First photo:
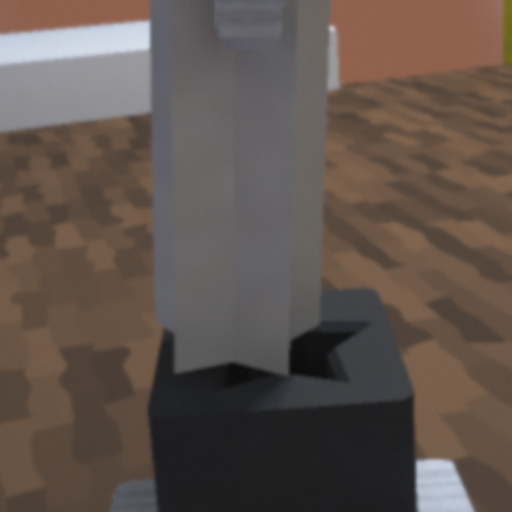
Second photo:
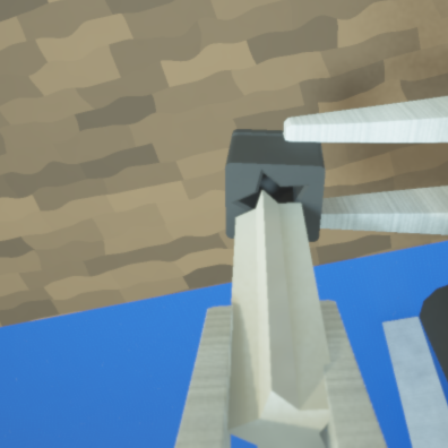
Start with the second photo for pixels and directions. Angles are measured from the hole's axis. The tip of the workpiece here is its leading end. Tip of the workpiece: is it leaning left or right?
Left.
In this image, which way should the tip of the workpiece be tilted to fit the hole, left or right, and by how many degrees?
Right, 3 degrees
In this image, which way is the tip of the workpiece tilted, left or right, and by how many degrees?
Left, 3 degrees
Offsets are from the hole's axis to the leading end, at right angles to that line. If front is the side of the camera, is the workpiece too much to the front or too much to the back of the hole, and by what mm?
Too much to the back, 5 mm.
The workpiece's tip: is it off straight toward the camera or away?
Away, by 4°.
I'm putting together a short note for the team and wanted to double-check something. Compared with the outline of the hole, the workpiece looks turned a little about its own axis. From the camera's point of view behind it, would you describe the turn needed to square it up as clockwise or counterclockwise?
Counterclockwise
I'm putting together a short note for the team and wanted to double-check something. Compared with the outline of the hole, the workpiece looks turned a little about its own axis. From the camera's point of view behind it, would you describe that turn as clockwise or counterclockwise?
Clockwise
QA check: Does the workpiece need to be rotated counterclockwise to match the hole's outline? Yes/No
Yes
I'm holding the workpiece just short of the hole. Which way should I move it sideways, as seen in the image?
Right.
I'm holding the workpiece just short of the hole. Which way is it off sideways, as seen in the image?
Left.
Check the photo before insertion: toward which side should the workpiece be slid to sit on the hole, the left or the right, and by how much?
The right, 1 mm
